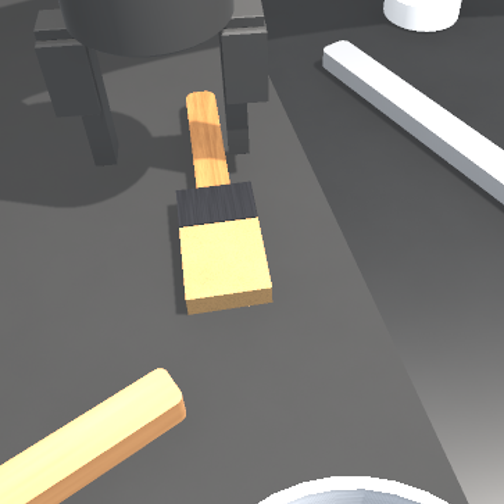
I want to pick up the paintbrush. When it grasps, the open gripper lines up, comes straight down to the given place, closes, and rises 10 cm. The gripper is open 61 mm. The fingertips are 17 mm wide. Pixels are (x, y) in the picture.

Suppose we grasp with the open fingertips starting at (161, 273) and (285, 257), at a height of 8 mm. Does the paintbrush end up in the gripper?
Yes
